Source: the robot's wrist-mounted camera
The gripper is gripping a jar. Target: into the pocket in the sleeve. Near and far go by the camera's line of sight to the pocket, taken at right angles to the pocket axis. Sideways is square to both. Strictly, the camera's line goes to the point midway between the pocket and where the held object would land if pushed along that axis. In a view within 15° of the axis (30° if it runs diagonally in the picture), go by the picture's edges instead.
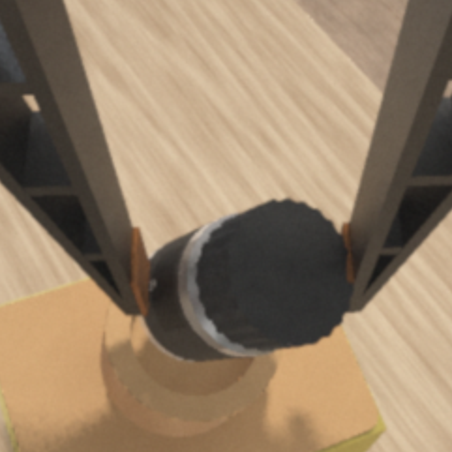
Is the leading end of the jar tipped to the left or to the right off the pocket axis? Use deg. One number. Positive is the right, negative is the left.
-19

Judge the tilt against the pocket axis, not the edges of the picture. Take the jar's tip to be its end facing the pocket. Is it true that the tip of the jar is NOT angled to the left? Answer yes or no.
no

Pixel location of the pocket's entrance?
[195, 330]

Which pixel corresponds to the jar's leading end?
[189, 300]

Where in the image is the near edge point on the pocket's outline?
[162, 386]

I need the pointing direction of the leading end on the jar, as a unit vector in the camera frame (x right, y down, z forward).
[-0.44, 0.17, 0.88]

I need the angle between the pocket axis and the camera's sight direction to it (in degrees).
16

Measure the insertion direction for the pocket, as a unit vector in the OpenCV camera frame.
[-0.15, 0.32, 0.93]

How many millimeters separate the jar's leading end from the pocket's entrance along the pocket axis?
20.8 mm

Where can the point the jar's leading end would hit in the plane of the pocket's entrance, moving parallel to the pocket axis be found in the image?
[176, 323]

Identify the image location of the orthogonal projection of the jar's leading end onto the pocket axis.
[209, 308]
